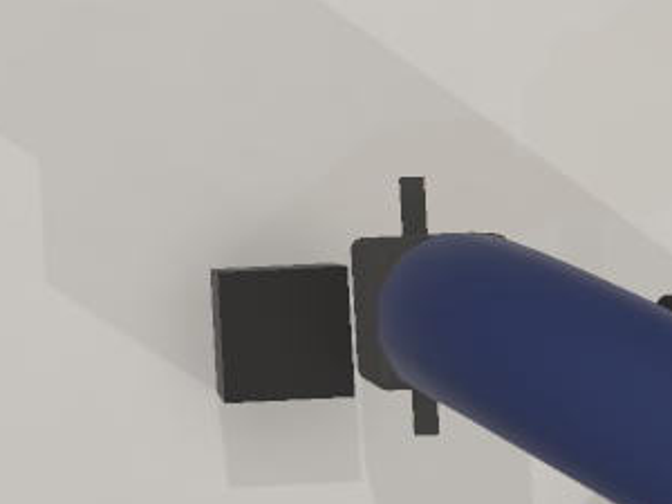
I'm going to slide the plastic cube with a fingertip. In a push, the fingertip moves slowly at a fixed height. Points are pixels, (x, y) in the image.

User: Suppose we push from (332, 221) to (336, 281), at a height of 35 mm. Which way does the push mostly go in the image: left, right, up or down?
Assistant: down

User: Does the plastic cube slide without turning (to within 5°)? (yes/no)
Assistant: no
